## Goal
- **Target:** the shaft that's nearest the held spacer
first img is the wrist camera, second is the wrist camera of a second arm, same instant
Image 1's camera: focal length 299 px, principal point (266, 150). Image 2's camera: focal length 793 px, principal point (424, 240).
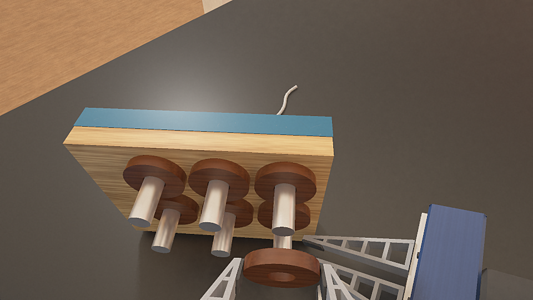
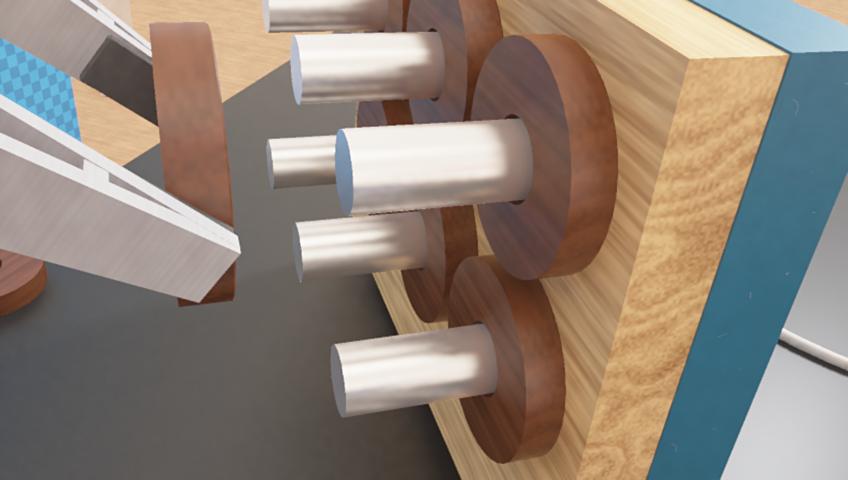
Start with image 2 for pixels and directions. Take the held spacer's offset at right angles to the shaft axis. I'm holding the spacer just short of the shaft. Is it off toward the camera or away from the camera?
It's off toward the camera.
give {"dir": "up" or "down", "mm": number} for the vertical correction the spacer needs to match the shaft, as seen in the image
{"dir": "down", "mm": 2.9}
